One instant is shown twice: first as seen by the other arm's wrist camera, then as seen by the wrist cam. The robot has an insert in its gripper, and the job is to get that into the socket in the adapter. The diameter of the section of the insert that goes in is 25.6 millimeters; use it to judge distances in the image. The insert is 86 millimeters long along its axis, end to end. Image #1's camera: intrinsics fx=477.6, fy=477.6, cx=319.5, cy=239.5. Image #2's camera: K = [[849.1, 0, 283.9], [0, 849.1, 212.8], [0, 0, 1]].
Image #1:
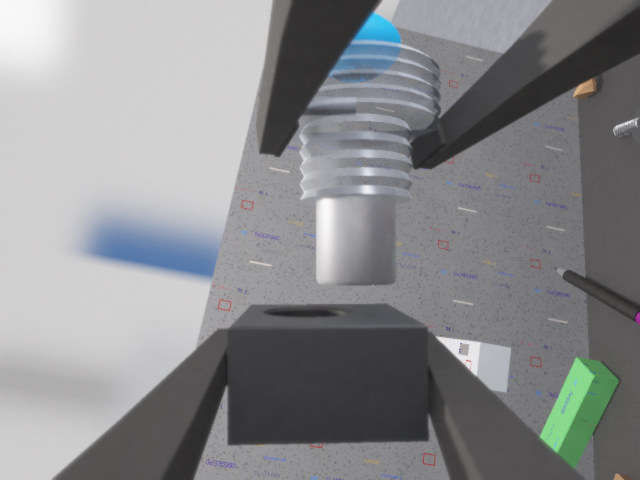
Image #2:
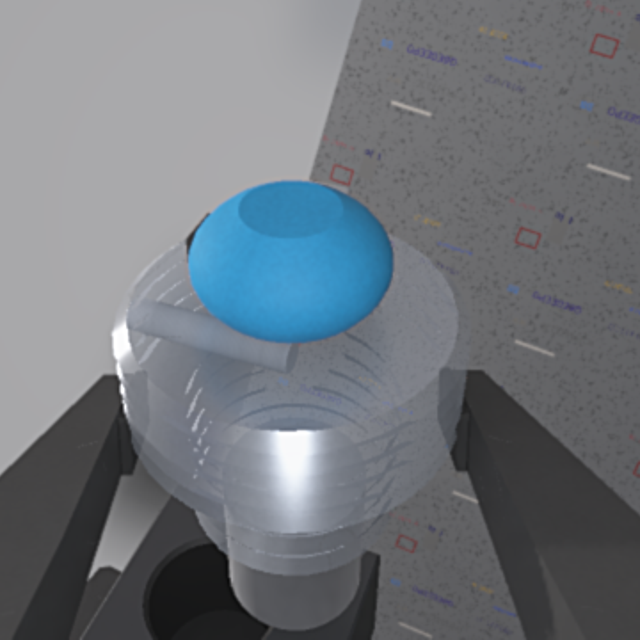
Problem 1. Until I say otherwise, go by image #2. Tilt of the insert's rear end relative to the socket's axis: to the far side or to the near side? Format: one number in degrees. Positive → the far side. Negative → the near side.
0

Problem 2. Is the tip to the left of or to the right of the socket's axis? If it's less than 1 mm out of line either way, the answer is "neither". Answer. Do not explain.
right

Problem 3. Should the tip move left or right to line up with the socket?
left
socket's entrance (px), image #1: (308, 311)
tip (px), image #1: (356, 283)
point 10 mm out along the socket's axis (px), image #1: (308, 278)
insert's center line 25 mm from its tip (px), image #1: (355, 205)
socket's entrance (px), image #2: (212, 596)
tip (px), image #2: (295, 571)
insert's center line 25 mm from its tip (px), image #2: (294, 488)
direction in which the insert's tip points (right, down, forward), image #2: [0.02, 0.83, 0.56]
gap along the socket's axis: 8.2 mm
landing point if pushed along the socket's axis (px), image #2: (295, 595)
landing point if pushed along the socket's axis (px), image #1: (356, 308)

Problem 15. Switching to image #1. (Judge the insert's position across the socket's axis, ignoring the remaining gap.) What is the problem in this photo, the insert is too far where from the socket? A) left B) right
B
